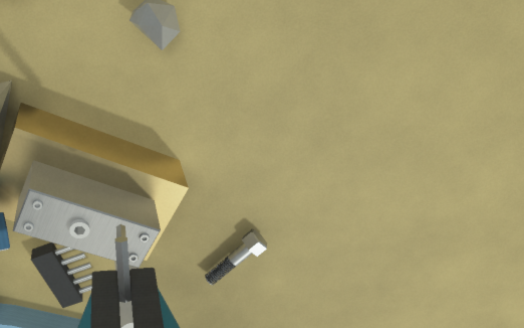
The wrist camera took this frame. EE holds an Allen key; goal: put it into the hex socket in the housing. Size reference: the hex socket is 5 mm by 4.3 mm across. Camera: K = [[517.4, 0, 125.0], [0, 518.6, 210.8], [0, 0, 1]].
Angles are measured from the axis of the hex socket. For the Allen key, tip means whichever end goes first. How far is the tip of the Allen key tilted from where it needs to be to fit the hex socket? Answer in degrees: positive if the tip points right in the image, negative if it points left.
+2°
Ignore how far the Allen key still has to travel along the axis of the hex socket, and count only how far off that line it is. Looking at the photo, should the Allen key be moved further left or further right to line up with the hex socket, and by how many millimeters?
Further left, 17.3 mm
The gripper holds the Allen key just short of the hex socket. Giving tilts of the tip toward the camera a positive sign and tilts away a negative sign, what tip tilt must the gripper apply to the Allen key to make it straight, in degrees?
+14°
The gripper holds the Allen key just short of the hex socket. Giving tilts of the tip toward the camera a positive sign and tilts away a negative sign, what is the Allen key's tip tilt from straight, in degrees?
-14°
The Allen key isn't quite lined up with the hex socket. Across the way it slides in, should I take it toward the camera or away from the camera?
away
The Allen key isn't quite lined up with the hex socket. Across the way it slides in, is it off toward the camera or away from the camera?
toward
